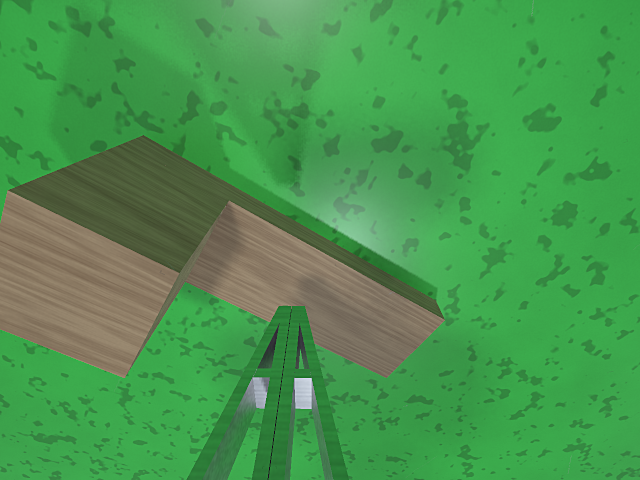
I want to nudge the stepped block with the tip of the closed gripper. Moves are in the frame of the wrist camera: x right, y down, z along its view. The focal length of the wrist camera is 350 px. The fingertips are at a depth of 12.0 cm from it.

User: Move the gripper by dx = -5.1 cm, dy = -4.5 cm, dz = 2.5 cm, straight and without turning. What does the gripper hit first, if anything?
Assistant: The stepped block

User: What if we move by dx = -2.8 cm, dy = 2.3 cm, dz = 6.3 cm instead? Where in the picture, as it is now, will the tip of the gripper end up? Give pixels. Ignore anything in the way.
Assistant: (247, 334)

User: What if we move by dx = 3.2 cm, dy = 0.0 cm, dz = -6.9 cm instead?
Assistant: (476, 423)
